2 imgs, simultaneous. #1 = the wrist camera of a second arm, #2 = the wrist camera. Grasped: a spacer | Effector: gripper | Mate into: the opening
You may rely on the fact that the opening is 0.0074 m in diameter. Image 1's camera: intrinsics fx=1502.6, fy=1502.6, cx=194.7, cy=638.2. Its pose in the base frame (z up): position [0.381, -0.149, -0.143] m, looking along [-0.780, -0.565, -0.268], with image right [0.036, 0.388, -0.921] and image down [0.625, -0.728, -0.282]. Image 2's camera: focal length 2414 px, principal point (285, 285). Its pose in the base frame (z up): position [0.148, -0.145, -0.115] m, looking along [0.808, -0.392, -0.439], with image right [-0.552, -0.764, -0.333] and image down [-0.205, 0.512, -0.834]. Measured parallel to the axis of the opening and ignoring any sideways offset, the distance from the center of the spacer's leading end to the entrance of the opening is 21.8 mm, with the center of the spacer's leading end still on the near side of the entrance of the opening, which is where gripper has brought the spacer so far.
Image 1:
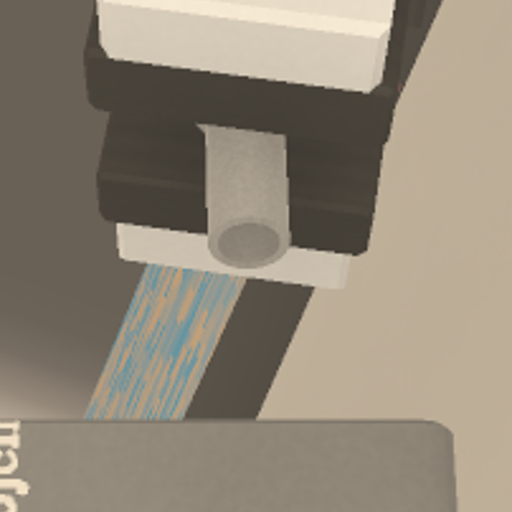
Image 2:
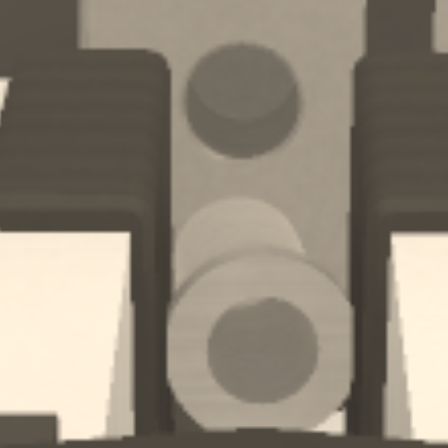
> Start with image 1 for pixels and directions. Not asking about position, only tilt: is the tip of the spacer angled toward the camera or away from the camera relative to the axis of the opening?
toward
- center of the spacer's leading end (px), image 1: (249, 243)
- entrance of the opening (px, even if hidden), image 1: (201, 473)
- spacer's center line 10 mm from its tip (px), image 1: (245, 152)
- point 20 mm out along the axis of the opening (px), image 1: (201, 261)
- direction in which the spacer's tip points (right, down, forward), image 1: [0.01, 0.92, -0.39]
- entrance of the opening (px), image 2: (241, 103)
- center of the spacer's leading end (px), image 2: (237, 260)
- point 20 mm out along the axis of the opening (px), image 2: (238, 178)
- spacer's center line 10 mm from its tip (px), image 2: (251, 310)
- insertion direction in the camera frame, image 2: [-0.01, -0.28, 0.96]
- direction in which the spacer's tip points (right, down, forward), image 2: [-0.09, -0.27, 0.96]
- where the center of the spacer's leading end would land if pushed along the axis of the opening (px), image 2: (241, 167)
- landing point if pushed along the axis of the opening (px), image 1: (251, 473)
